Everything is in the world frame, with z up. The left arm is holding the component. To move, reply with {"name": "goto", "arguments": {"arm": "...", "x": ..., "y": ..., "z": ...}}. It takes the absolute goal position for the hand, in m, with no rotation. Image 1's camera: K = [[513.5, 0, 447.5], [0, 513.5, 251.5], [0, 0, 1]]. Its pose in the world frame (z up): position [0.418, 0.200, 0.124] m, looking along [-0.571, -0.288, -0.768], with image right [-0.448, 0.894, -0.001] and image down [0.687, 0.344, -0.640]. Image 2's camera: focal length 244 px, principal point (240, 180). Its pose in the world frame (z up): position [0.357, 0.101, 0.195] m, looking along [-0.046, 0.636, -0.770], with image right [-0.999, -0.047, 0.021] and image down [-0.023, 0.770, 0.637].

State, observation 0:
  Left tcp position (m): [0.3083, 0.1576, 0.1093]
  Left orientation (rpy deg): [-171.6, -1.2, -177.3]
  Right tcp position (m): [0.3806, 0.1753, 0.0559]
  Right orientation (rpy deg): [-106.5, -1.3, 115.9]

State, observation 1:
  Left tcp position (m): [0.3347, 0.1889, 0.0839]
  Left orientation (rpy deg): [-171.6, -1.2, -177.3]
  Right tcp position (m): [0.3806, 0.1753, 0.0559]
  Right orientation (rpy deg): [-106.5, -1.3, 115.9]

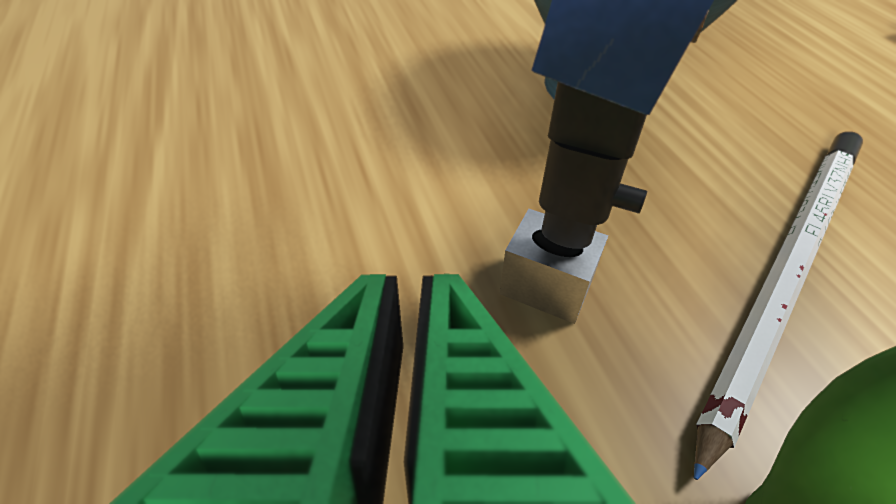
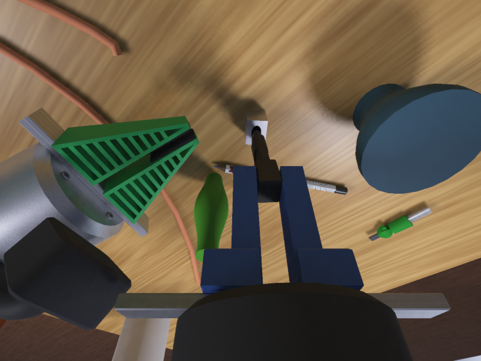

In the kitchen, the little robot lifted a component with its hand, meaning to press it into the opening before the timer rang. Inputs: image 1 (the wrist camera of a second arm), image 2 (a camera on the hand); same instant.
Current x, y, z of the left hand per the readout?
[0.3347, 0.1889, 0.0839]
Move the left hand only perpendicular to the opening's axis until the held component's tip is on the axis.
{"name": "goto", "arguments": {"arm": "left", "x": 0.3346, "y": 0.1874, "z": 0.0839}}
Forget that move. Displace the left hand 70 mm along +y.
{"name": "goto", "arguments": {"arm": "left", "x": 0.3347, "y": 0.2589, "z": 0.0839}}
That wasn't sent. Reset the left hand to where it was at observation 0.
{"name": "goto", "arguments": {"arm": "left", "x": 0.3083, "y": 0.1576, "z": 0.1093}}
